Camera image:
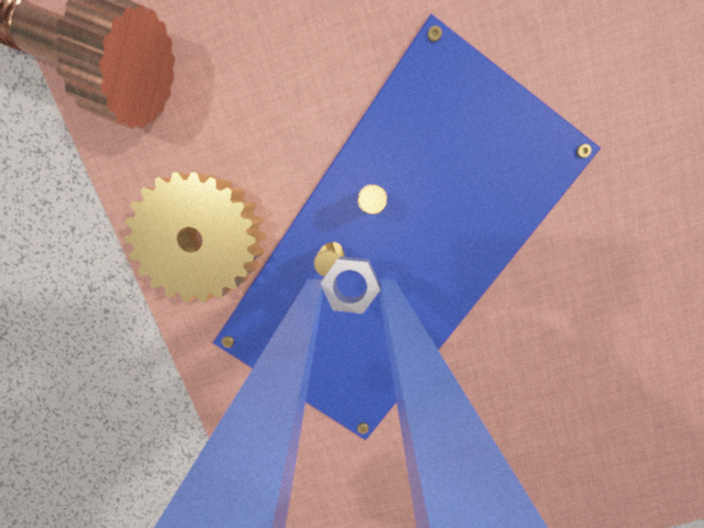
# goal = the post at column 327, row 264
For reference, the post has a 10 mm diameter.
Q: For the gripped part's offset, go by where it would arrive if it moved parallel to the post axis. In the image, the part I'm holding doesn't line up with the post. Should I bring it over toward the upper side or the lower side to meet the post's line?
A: upper

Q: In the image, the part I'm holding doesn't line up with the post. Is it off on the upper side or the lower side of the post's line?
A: lower

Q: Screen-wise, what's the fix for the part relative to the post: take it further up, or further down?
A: Take it further up on the screen.

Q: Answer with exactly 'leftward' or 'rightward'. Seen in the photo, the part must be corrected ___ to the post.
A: leftward

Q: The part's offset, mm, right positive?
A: 8.7 mm
